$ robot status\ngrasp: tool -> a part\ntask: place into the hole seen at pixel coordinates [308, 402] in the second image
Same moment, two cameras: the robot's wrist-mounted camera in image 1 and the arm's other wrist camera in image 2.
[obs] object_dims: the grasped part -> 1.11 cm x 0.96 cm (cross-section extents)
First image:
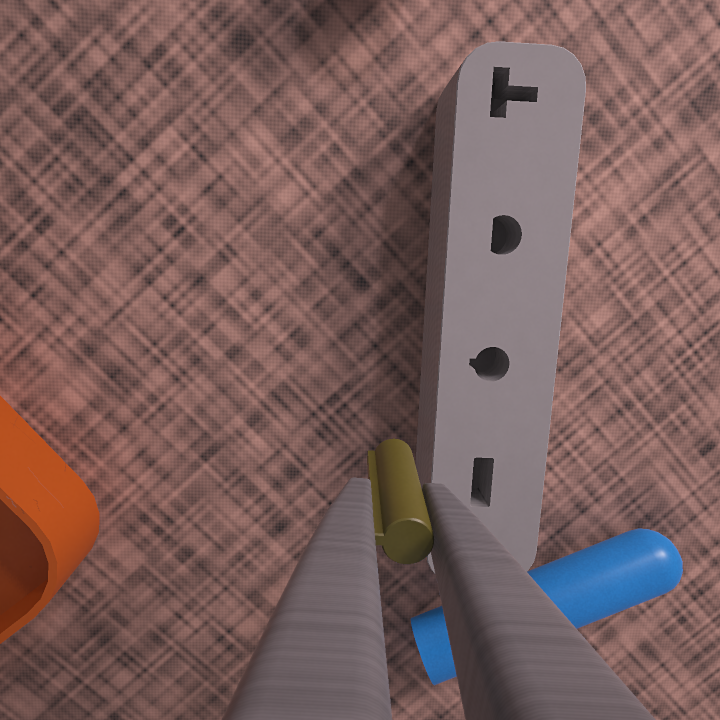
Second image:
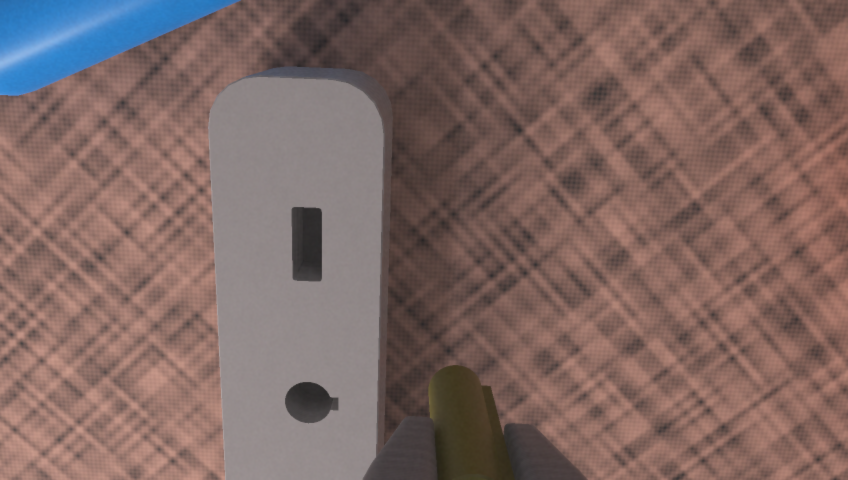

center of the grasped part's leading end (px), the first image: (392, 456)
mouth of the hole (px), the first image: (491, 364)
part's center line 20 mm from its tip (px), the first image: (400, 498)
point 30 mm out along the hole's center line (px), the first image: (530, 391)
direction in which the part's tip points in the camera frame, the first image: [-0.02, -0.24, 0.97]
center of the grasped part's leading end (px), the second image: (454, 389)
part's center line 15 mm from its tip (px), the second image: (461, 430)
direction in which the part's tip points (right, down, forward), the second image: [-0.02, -0.24, 0.97]
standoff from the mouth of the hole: 24.7 mm
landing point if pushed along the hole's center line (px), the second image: (451, 331)
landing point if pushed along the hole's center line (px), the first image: (383, 423)
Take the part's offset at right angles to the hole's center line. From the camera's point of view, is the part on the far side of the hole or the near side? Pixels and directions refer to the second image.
The near side
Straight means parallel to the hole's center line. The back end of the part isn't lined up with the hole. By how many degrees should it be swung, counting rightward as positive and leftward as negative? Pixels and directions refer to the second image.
-2°
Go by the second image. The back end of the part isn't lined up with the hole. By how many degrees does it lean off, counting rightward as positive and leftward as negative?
+2°
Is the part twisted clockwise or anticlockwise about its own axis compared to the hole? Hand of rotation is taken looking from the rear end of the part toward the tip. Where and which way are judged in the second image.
clockwise
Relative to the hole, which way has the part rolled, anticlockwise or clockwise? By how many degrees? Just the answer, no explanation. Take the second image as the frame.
3 deg clockwise
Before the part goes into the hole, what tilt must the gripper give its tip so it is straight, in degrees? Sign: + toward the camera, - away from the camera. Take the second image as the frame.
+3°
